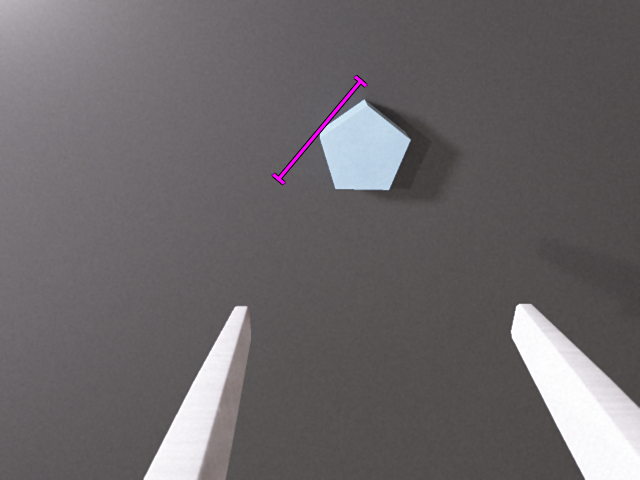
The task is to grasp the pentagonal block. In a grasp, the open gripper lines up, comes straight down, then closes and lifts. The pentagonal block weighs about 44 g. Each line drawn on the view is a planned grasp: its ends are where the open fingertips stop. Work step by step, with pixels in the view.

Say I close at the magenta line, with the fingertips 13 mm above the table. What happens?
Open fingertips: [278, 178] and [360, 81]
Way in: clear.
The fingers overlap it by 8 mm from their tips.
They only catch its edge, so the first finger pushes it aside.
Answer: A finger catches its edge, and pushes it aside.
